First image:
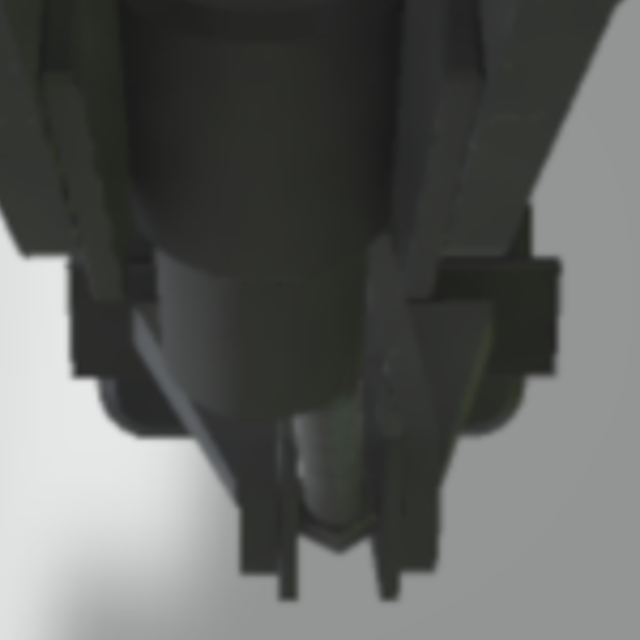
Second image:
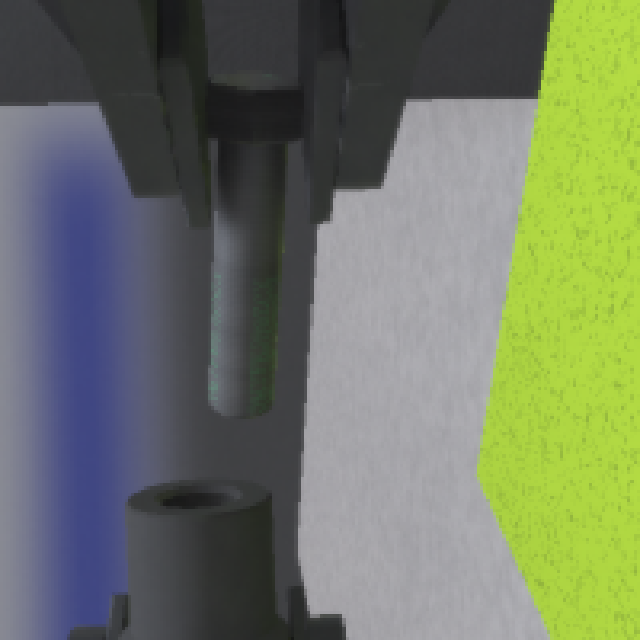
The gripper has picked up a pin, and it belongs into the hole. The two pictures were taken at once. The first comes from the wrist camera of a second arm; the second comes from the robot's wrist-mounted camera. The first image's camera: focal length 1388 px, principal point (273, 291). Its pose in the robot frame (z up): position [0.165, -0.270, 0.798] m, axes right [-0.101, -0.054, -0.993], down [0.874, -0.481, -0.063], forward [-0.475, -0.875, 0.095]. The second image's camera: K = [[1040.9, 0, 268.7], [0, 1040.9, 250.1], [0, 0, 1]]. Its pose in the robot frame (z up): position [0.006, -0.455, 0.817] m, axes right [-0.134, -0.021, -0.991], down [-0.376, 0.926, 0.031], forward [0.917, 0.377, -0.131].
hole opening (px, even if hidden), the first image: (263, 351)
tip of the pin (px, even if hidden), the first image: (322, 374)
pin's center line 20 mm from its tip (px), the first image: (331, 457)
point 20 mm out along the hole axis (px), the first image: (264, 501)
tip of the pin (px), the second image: (241, 407)
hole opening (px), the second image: (198, 495)
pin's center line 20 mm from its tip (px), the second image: (248, 237)
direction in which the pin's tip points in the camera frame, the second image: [-0.05, 0.94, 0.34]
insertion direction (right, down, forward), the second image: [0.04, 1.00, 0.03]
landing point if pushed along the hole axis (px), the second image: (246, 516)
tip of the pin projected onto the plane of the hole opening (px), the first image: (325, 280)
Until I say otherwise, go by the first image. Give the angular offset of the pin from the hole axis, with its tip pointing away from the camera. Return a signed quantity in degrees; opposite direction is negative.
-18
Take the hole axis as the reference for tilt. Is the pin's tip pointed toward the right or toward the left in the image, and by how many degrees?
Toward the left, 4°
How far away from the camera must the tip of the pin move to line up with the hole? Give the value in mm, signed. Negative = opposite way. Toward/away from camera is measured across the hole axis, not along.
-10
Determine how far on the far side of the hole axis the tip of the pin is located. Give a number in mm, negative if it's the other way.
10
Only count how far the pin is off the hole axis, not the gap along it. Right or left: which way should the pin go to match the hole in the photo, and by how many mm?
Left, 6 mm
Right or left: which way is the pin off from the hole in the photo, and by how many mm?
Right, 6 mm
